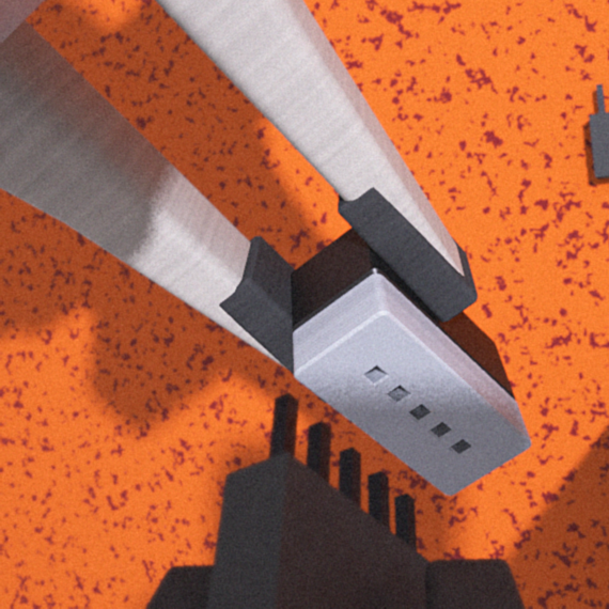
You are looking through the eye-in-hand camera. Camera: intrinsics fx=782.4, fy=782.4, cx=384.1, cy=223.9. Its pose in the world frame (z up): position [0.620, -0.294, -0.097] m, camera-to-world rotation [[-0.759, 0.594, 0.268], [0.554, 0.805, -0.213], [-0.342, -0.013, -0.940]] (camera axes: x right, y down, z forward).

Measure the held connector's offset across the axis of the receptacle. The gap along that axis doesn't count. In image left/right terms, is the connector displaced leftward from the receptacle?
Yes

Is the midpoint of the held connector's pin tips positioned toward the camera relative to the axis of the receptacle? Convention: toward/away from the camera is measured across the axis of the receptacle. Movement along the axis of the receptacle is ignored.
yes

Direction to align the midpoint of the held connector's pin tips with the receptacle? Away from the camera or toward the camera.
away

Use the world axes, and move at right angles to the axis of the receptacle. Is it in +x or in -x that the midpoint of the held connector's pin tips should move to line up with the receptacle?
+x

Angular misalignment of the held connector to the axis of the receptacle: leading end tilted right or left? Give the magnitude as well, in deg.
right, 7°

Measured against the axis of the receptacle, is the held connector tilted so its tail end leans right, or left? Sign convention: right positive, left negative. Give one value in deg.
-7

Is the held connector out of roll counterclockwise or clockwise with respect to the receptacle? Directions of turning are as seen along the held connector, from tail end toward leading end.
clockwise

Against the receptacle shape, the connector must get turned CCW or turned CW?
CCW

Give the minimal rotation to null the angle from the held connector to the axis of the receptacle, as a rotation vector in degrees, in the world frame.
[3, -8, 7]

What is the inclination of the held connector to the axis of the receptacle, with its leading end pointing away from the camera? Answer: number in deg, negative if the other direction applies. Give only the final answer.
-9

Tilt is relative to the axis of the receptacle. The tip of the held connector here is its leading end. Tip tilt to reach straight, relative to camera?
9° away from the camera.
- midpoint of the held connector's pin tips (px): (350, 452)
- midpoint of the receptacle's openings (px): (420, 413)
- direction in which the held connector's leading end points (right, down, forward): [-0.02, -0.67, 0.74]
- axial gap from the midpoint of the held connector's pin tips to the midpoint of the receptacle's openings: 0.027 m
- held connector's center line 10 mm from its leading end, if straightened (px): (360, 544)
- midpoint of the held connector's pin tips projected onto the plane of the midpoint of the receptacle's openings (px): (331, 285)
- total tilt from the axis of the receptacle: 11°
